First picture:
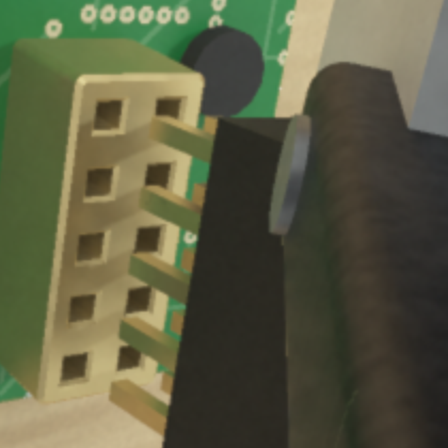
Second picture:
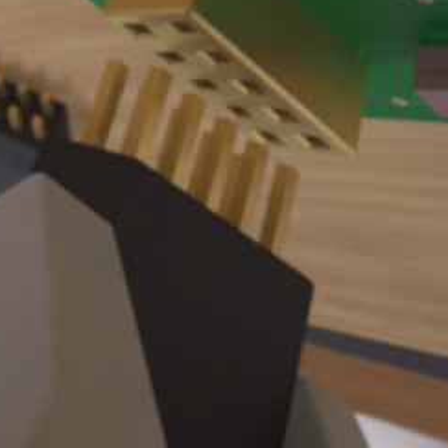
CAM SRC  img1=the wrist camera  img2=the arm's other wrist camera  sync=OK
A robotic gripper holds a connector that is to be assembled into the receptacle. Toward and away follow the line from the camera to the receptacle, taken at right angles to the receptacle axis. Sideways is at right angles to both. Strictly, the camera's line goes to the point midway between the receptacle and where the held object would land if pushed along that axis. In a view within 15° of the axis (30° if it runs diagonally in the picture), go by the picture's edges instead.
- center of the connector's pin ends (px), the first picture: (163, 259)
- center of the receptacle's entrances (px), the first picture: (121, 245)
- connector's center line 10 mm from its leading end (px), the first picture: (255, 308)
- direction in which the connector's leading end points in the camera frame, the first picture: [-0.66, -0.35, 0.66]
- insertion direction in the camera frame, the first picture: [-0.58, -0.41, 0.70]
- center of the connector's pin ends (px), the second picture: (205, 116)
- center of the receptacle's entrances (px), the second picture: (227, 87)
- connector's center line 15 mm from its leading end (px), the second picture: (160, 279)
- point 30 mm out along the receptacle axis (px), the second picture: (146, 442)
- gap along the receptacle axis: 3 mm
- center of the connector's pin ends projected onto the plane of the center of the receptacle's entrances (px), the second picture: (212, 86)
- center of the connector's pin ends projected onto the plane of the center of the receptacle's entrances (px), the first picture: (141, 243)

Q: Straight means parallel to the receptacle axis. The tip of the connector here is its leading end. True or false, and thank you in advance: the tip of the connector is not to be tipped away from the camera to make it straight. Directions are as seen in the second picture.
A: False

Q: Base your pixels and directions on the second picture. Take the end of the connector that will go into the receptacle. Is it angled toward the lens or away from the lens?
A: Toward the lens

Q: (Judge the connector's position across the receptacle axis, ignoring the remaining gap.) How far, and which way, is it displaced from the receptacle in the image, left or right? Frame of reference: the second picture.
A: 1 mm left

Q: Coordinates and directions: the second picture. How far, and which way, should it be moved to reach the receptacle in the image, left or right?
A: 1 mm right

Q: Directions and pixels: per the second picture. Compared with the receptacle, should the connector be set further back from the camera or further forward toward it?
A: Further forward

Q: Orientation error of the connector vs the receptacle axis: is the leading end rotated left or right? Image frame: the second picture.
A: right

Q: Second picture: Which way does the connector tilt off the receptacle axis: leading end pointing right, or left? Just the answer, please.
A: right

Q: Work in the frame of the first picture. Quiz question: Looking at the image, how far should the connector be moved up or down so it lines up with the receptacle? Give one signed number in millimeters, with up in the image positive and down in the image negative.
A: -1 mm

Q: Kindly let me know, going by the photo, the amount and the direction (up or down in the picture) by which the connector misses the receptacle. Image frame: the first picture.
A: Up, 1 mm
